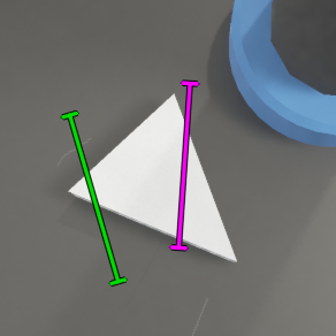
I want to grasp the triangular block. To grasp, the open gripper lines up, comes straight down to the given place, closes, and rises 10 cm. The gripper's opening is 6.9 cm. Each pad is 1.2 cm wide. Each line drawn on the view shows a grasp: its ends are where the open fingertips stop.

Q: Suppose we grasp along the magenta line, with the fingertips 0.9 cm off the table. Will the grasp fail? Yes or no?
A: No
